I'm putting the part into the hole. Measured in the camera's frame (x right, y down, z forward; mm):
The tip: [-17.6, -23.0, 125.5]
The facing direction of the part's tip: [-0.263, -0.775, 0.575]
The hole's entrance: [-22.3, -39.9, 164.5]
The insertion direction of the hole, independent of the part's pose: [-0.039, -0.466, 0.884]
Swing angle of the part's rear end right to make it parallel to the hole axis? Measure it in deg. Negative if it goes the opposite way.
-13
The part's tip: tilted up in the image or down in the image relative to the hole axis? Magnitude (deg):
up, 25°
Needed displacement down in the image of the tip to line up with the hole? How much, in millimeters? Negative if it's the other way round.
3.3
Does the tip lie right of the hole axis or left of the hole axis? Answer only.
right
